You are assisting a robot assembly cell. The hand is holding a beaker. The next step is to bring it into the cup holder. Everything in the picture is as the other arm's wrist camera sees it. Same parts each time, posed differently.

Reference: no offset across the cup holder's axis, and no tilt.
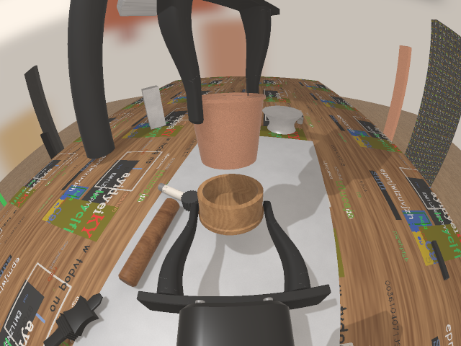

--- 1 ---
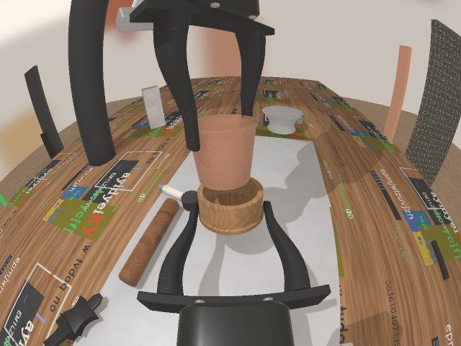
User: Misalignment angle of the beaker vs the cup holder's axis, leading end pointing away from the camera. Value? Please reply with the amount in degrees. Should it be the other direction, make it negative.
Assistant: 0
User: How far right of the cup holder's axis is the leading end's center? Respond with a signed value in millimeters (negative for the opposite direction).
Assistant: -4.0
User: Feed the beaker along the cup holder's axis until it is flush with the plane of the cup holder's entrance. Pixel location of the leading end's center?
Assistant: x=225, y=186

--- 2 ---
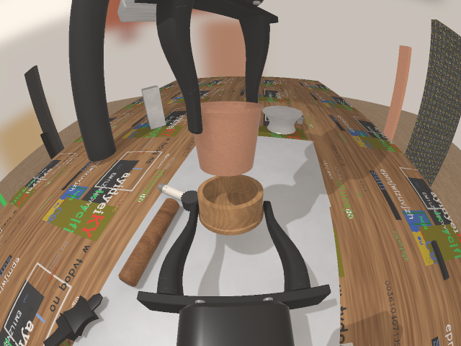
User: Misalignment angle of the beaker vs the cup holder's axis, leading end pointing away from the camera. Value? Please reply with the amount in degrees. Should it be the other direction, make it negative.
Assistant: -1
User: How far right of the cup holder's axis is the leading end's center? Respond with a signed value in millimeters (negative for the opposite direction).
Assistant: -2.1
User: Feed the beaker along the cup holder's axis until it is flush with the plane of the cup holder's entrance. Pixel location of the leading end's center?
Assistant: x=227, y=187
